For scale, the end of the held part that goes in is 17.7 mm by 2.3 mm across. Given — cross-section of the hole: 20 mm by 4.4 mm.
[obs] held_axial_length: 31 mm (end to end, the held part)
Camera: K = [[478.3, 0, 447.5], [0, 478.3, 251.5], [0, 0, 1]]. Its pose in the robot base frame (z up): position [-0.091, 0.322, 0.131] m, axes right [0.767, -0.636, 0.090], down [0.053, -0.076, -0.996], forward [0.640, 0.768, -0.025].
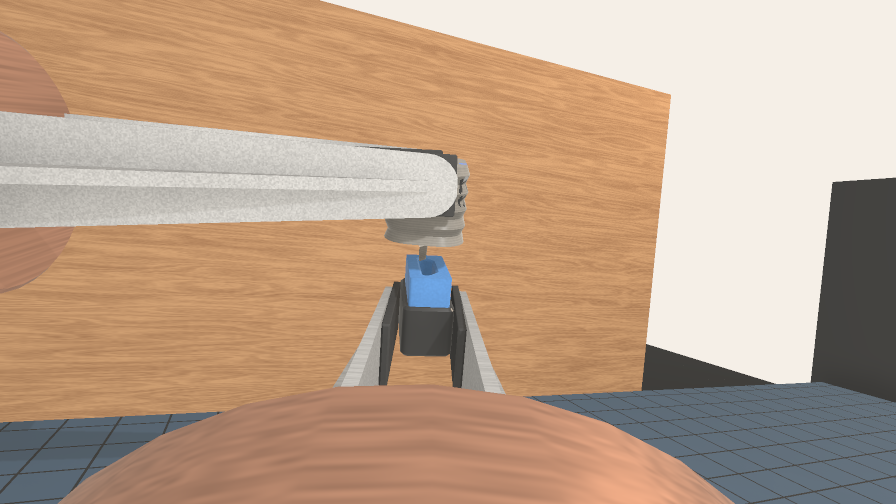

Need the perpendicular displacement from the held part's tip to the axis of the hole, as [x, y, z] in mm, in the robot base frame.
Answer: [-2.0, -5.3, -1.1]

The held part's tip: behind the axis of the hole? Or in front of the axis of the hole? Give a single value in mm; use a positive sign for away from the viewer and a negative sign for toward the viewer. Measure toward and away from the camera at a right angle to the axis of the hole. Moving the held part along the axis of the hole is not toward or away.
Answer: +6

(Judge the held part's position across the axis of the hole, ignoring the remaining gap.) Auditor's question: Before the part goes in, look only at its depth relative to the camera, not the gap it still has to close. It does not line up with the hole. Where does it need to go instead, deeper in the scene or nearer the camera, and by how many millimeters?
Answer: Nearer the camera, 6 mm

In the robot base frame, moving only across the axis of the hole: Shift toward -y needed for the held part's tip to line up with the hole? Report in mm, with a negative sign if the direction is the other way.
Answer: +5

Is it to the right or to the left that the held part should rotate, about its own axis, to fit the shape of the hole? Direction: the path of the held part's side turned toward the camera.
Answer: right

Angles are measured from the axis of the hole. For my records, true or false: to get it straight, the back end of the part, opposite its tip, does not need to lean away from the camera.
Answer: False

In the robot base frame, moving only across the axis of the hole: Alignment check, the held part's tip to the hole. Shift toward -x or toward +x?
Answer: -x

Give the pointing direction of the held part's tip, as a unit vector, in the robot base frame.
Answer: [0.16, 0.20, -0.97]

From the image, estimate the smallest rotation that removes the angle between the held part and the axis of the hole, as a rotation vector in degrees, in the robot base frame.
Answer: [-2, 1, 0]

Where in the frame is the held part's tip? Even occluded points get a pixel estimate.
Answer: [423, 254]

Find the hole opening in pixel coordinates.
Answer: [427, 265]

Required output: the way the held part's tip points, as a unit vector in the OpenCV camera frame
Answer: [-0.09, 0.96, 0.28]

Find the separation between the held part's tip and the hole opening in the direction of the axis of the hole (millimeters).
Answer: 2

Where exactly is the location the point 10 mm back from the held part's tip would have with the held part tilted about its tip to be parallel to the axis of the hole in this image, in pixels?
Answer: [425, 224]
